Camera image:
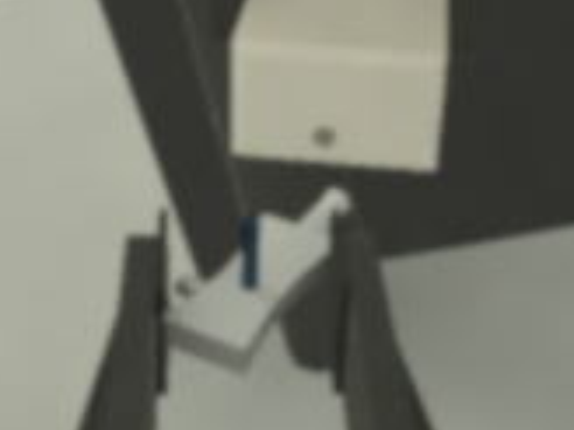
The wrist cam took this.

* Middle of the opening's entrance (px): [324, 137]
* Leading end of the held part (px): [337, 200]
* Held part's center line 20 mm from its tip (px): [269, 274]
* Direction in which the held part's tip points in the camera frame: [0.51, -0.40, 0.76]
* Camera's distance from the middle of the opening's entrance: 18.4 cm
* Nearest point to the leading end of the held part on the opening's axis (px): [312, 201]
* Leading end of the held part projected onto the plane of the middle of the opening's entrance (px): [347, 135]
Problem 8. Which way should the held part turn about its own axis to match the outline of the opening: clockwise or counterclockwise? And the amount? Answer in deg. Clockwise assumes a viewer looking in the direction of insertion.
Unclear from this view: somewhere between 6 degrees clockwise and 33 degrees counterclockwise. I'd look again from closer, or from another side.
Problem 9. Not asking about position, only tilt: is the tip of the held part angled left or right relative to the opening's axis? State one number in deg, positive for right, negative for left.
21
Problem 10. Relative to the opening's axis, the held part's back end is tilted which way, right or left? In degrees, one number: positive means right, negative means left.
-21
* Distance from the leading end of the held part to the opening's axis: 4 mm
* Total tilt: 21 degrees
